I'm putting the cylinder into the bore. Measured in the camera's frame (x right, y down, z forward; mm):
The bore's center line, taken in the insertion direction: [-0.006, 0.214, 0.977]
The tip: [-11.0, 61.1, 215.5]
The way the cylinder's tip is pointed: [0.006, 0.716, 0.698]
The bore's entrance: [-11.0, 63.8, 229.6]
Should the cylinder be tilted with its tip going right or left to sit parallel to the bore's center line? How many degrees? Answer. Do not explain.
Left, 0.7°
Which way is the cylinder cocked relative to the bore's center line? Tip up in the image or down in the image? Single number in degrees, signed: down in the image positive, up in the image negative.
+33.3
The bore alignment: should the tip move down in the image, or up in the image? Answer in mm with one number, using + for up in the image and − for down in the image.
+0.4
